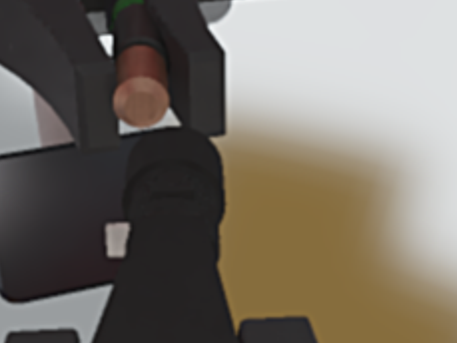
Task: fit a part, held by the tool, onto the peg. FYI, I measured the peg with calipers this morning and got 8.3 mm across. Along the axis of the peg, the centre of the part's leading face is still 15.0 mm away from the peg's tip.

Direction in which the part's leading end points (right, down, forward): [-0.02, -0.44, 0.90]

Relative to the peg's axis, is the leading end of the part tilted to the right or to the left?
Right
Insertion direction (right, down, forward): [-0.08, -0.44, 0.90]
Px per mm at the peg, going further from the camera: 6.3

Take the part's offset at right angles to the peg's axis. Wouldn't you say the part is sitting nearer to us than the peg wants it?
No
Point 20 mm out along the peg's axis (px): (142, 167)
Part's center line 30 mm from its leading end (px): (171, 292)
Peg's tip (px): (141, 107)
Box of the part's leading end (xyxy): [126, 124, 222, 210]
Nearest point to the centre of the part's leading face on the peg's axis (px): (142, 150)
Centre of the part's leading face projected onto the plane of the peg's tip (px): (171, 124)
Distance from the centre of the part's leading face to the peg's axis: 5.2 mm
